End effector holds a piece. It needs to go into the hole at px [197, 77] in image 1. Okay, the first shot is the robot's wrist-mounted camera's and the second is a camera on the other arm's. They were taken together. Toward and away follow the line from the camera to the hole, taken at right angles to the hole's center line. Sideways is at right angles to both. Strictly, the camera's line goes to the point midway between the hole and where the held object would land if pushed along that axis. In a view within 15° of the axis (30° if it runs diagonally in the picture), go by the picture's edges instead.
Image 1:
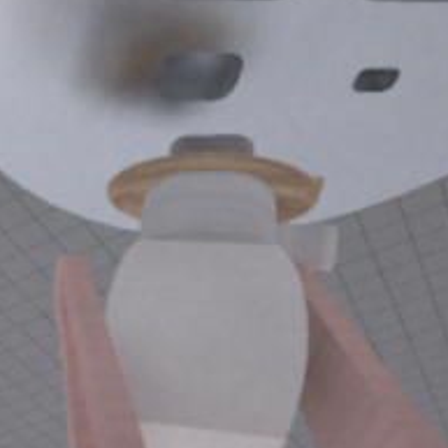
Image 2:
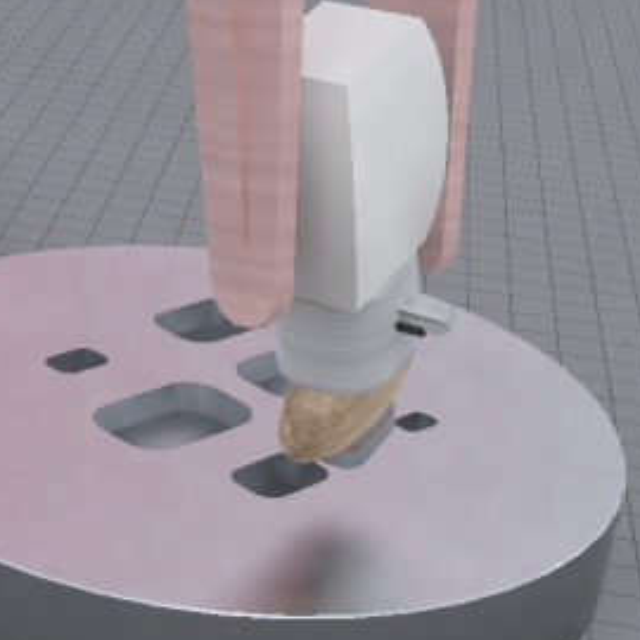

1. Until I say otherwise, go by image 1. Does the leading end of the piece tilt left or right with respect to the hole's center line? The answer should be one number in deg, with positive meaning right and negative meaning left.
13
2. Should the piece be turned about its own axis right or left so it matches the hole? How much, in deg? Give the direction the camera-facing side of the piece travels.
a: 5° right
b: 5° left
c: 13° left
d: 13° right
d
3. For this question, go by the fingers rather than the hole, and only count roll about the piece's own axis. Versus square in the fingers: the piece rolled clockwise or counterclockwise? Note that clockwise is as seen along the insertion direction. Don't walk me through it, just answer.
Counterclockwise
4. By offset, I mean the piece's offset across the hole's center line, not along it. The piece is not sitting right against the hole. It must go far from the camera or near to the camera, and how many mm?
Near to the camera, by 10.4 mm.
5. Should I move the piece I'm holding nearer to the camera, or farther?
I should move it nearer.
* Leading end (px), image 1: [210, 154]
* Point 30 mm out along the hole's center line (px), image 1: [238, 185]
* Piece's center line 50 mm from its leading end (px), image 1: [197, 362]
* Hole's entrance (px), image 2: [280, 474]
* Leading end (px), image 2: [352, 438]
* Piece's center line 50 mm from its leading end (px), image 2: [339, 150]
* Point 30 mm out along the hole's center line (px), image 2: [305, 299]
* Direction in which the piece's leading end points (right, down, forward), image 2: [0.10, 0.80, 0.60]
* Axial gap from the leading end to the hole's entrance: 0.0099 m
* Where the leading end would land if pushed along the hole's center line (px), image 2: [343, 495]
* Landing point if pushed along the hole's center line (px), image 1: [199, 121]
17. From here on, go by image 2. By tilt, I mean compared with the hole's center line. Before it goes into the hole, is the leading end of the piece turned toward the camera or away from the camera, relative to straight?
away
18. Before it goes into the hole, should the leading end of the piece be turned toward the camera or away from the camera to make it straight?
toward
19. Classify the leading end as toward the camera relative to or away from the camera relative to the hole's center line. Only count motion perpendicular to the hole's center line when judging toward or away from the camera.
Toward
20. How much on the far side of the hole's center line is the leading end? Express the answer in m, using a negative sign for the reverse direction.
-0.0036
